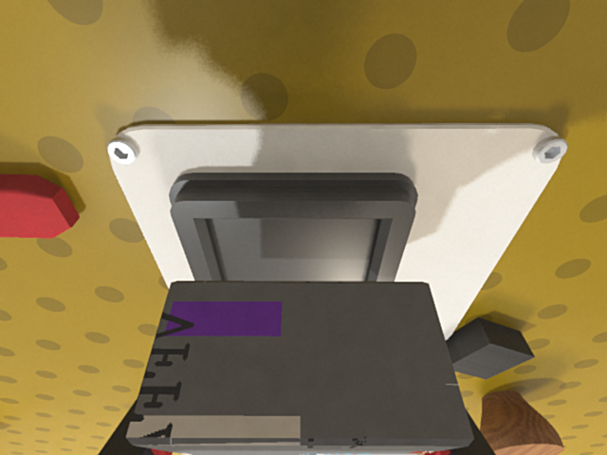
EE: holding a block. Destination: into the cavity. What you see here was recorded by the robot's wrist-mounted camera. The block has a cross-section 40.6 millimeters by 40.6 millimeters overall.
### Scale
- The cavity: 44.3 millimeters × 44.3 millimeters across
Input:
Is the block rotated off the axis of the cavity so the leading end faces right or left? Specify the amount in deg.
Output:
1 degree left

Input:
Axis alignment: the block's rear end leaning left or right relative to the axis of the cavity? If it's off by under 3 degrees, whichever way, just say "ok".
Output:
ok

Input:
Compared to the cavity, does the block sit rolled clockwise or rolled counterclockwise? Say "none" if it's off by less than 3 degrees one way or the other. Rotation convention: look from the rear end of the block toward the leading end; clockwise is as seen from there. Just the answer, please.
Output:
none

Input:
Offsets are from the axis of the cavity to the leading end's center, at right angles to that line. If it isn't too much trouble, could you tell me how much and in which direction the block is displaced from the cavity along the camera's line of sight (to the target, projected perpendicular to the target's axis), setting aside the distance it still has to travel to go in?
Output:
13.8 mm toward the camera

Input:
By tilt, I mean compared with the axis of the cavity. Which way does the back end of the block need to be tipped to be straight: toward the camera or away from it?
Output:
The back end needs to be tipped toward the camera.

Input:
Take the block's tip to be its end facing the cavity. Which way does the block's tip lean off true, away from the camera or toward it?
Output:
Toward

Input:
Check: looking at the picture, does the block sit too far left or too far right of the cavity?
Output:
Too far right

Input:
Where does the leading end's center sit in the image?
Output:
(299, 326)

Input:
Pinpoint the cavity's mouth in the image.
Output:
(294, 280)

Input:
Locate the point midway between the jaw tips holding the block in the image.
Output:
(299, 363)

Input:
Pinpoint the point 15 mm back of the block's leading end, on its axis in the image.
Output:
(299, 409)

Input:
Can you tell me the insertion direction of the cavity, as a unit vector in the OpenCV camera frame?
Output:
[0.01, -0.66, 0.75]

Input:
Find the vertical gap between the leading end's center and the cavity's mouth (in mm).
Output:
22.5

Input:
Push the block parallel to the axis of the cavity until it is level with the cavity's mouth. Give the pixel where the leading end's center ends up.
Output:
(299, 247)

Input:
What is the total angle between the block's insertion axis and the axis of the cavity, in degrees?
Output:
9
